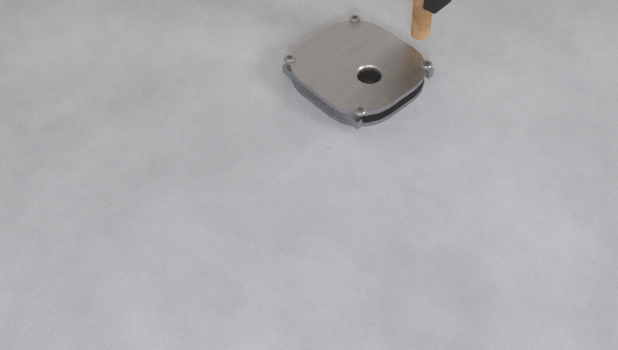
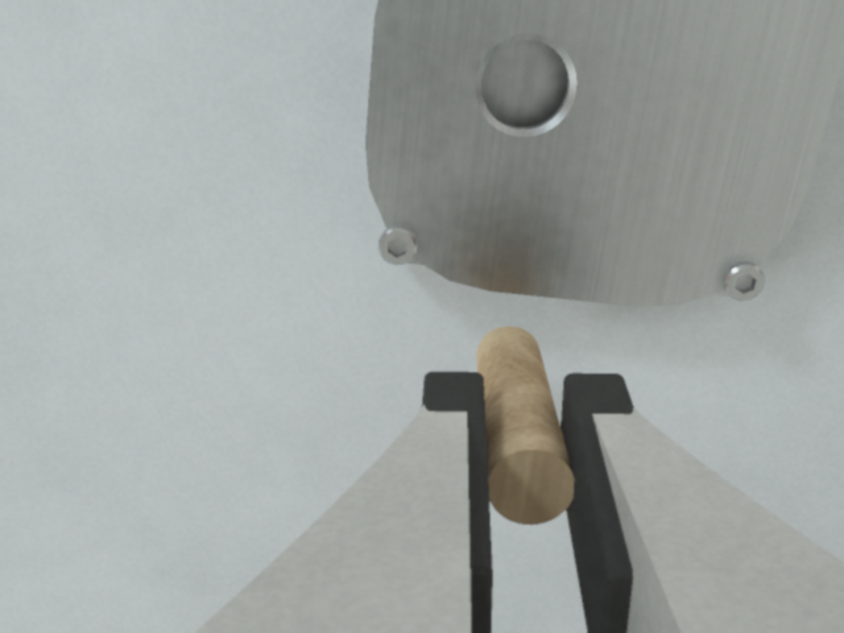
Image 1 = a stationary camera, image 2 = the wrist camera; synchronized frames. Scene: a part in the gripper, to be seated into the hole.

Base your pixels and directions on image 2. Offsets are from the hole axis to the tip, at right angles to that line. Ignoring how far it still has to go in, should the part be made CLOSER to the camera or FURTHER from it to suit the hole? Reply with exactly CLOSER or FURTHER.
CLOSER

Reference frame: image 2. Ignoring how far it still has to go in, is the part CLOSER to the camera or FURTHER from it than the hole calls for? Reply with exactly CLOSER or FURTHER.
FURTHER

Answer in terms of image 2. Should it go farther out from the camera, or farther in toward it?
Farther in toward the camera, 36 mm.

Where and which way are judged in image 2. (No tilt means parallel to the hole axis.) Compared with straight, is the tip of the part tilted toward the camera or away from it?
The tip is tilted 2° away from the camera.

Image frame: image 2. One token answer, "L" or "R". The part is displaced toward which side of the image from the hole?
L

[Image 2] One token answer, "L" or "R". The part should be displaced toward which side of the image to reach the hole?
R
